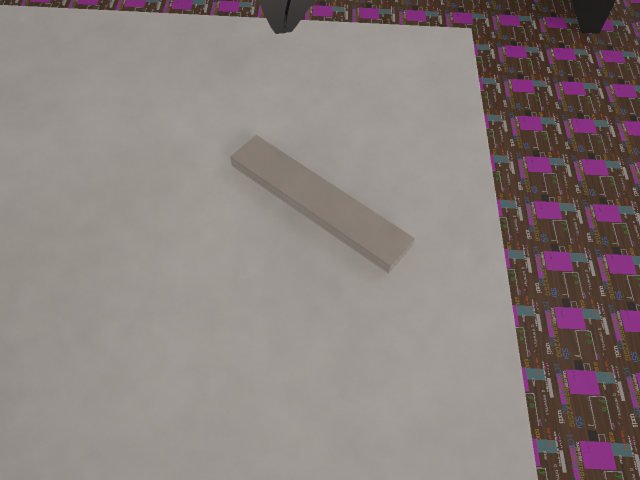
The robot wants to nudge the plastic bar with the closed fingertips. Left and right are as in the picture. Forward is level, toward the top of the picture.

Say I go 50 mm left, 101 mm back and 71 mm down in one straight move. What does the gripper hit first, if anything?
Nothing
